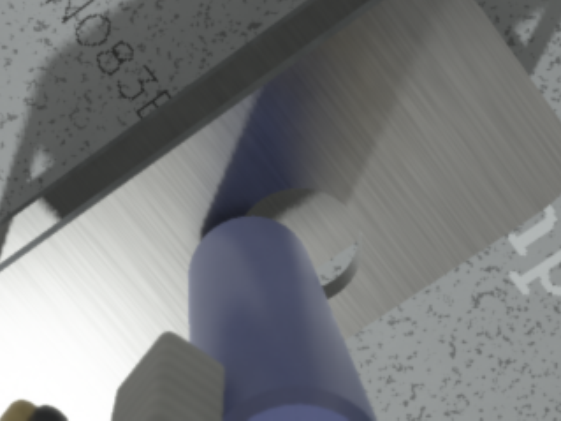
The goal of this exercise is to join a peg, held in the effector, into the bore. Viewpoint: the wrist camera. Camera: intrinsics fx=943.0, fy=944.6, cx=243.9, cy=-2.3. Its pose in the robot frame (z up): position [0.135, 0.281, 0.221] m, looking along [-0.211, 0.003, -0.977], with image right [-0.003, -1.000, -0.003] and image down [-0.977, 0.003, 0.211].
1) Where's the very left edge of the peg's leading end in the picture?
(195, 279)
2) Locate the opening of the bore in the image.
(298, 248)
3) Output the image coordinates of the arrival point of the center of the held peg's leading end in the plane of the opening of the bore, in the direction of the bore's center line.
(249, 267)
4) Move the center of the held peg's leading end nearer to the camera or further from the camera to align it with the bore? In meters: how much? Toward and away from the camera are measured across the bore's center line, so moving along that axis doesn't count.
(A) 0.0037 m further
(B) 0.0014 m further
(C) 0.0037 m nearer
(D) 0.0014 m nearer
C
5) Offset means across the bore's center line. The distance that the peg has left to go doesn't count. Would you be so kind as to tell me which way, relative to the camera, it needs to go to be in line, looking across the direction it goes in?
Toward the camera
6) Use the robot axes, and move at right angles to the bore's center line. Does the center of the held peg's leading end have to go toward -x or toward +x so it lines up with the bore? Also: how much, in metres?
+x, 0.0043 m
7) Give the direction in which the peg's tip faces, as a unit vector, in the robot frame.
[-0.16, 0.07, -0.98]
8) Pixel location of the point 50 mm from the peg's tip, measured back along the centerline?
(273, 389)
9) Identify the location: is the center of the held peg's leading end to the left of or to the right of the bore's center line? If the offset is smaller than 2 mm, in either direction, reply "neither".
left
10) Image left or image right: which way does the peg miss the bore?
Image left
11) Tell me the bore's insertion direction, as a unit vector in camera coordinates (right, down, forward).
[0.00, -0.21, 0.98]
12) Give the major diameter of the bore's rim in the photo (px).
128 px
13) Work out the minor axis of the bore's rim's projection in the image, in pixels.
117 px
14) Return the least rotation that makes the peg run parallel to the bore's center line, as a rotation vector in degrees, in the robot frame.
[-4, -9, 0]
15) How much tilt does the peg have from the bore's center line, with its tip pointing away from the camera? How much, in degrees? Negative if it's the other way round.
9
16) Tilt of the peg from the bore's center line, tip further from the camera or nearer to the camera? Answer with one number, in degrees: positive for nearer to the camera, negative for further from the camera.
-9
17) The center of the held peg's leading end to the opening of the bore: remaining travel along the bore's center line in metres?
0.0033 m
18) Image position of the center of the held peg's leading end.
(249, 275)
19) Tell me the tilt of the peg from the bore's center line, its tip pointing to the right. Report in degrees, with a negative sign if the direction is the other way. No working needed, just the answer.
-5
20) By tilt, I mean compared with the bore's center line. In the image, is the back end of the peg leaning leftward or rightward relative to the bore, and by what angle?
Rightward, 5°
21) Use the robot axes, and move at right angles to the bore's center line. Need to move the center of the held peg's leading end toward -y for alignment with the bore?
yes
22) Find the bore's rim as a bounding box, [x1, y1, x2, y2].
[234, 188, 362, 306]
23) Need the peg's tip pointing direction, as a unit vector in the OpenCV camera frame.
[-0.07, -0.05, 1.00]
